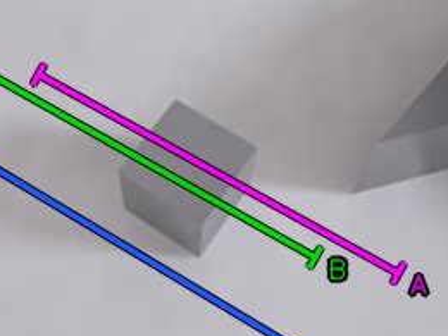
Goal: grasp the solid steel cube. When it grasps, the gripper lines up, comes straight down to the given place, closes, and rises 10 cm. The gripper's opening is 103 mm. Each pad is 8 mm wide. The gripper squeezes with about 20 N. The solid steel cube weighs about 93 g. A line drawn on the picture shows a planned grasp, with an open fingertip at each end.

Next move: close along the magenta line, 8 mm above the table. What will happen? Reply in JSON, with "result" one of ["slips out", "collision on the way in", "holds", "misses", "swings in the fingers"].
{"result": "holds"}
